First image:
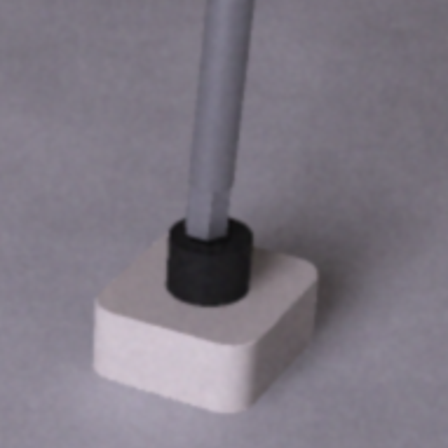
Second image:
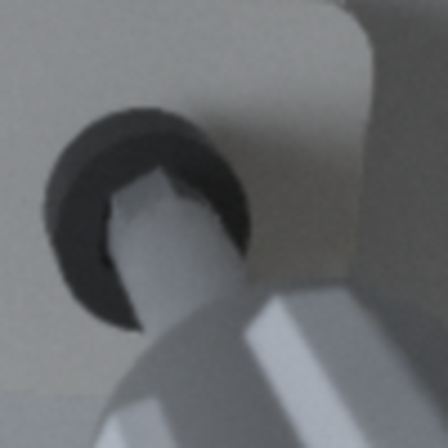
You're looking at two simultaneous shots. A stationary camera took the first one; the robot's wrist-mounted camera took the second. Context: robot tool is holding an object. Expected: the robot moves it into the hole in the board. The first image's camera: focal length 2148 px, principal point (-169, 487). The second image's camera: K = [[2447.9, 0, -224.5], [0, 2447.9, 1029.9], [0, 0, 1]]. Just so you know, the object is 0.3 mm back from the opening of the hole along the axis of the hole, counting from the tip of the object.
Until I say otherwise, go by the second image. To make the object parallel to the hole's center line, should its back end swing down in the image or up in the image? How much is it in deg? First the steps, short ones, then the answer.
Leading end at (155, 219)
50 mm back along its center line: (263, 433)
If it were straight, that would be at (256, 403)
The difference has a component of 30.5 px down in the image
At about 16.59 px/mm, that's 30.5 / 16.59 = 1.8 mm
Its back end leans asin(1.8 / 50) = 2° that way, so its leading end points up in the image
So: Up, 2°
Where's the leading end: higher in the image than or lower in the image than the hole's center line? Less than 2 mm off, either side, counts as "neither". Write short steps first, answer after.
Leading end at (155, 219), hole at (152, 234)
Gap along the axis ≈ 0.3 mm
Pushed straight in, it lands at (154, 218)
Its miss has a component of 15.7 px up in the image
Scale that way ≈ 13.3 px/mm
Offset = 15.7 / 13.3 = 1.2 mm
So: neither
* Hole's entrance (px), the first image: (211, 234)
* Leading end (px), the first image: (205, 231)
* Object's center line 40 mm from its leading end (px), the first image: (228, 23)
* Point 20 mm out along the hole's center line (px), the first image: (217, 133)
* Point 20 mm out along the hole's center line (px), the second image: (186, 298)
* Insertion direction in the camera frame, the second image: [0.01, -0.51, 0.86]
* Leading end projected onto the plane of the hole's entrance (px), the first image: (205, 232)
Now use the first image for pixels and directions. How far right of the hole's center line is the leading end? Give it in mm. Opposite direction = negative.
-1.1
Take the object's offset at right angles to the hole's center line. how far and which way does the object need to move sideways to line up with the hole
1.1 mm right
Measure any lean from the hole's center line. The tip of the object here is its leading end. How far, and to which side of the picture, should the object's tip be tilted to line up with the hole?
2° to the right
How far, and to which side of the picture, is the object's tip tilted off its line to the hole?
2° to the left
